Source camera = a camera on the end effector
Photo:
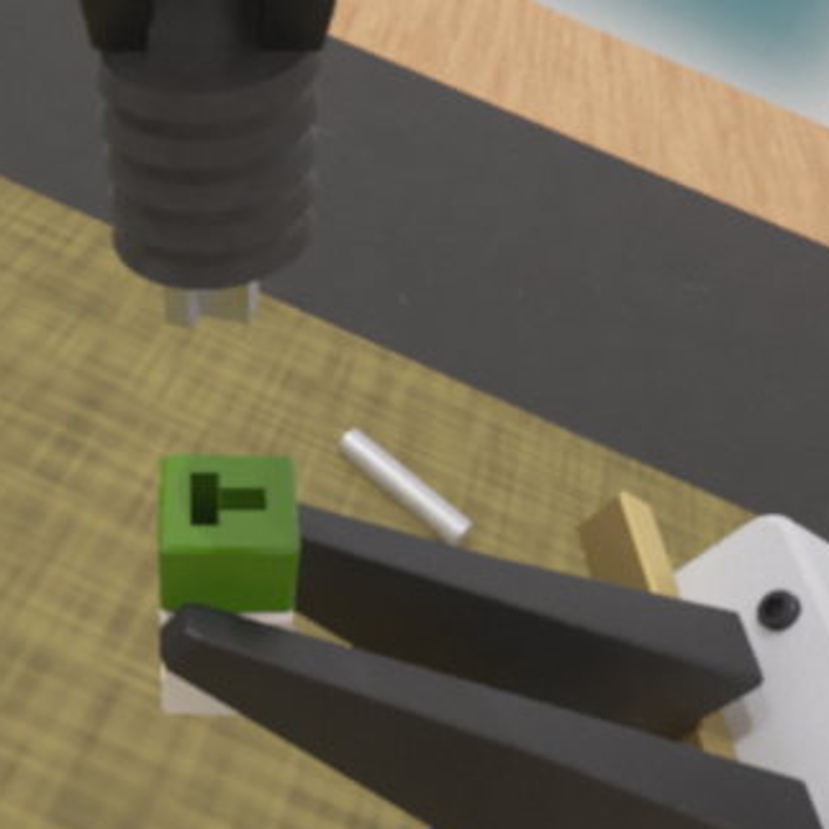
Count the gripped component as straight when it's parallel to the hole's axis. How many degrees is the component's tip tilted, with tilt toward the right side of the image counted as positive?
2.5°
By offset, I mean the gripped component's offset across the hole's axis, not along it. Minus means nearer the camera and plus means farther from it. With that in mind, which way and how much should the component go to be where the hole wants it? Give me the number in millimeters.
-3.5 mm
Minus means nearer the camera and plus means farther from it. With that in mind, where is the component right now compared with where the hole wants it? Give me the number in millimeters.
+3.5 mm
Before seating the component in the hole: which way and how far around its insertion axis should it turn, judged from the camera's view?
counterclockwise 20.5°
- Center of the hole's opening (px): x=228, y=498
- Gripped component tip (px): x=216, y=310
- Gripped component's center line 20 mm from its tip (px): x=206, y=26
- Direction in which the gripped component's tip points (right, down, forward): [0.04, 0.64, 0.76]
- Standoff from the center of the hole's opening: 15.8 mm
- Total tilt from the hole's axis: 2.5°
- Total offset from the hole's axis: 3.7 mm
